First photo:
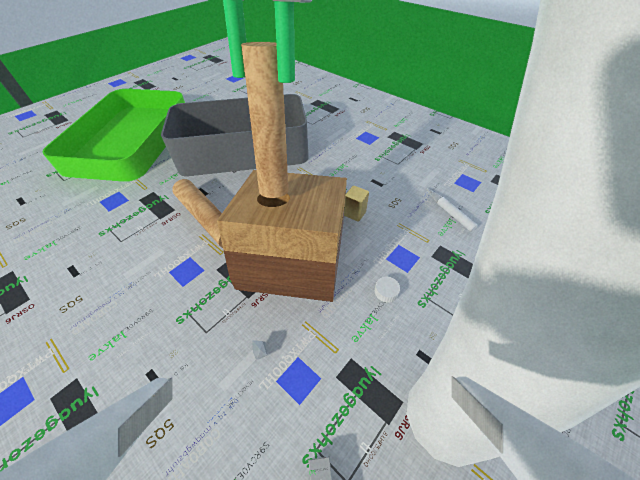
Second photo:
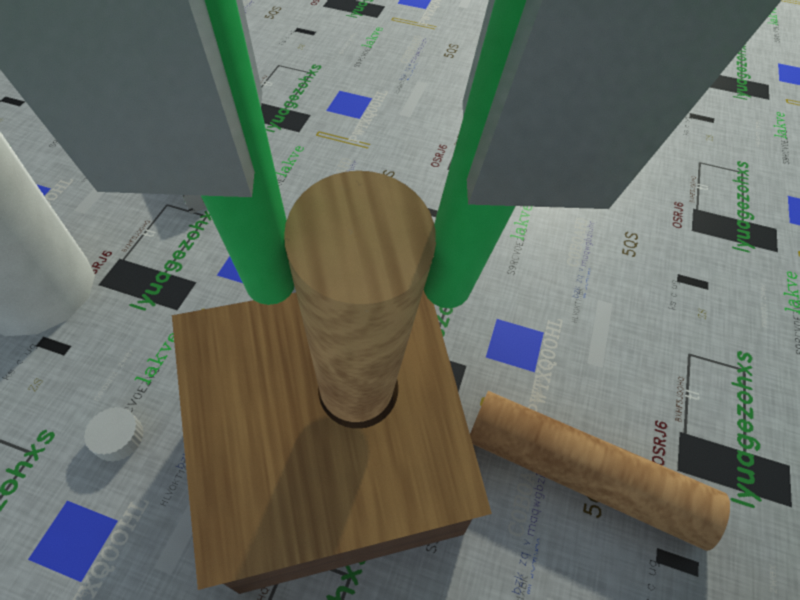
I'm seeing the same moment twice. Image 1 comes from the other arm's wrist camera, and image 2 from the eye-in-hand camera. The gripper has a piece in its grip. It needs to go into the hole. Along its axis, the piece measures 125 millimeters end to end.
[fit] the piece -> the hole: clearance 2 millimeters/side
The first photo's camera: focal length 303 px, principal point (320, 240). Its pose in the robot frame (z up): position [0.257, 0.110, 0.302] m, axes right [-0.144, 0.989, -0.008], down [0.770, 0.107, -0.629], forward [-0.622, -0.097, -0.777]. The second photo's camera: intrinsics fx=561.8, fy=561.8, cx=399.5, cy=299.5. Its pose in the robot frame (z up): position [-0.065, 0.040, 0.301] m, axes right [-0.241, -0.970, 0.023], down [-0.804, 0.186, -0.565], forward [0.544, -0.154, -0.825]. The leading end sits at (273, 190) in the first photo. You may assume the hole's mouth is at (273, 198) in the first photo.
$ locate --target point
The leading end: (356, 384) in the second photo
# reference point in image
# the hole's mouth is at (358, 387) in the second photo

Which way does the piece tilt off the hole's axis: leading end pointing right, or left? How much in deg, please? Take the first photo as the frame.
0 degrees
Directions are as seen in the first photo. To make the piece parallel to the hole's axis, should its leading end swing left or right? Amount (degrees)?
0 degrees
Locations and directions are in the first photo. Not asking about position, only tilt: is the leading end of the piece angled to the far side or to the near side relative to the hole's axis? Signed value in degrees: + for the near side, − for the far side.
0
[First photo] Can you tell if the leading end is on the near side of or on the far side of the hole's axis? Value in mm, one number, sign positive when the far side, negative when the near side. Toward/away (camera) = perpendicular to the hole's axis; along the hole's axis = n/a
+0.4
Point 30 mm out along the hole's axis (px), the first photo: (271, 171)
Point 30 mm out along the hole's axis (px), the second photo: (358, 369)
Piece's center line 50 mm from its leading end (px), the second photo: (357, 347)
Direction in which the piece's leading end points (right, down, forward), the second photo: [-0.08, 0.38, 0.92]
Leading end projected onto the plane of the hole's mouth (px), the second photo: (356, 389)
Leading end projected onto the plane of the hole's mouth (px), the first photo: (274, 198)
